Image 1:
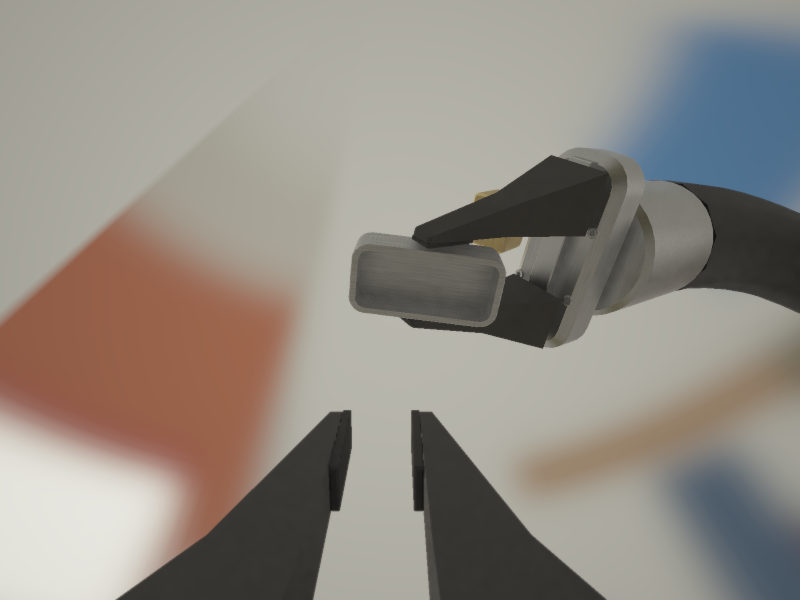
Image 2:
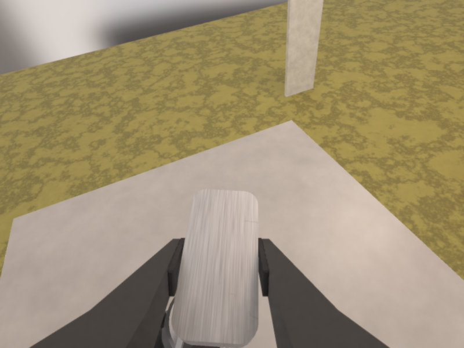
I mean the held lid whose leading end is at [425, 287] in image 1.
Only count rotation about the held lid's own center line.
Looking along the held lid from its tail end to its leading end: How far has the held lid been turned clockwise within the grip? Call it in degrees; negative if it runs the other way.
3
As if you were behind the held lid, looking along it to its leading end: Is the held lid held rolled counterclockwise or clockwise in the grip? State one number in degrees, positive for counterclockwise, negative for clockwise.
-3
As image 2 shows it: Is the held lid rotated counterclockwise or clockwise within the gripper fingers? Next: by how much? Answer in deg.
clockwise, 3°
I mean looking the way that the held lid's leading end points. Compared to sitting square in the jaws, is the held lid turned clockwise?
yes
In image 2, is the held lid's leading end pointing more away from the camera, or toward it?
away
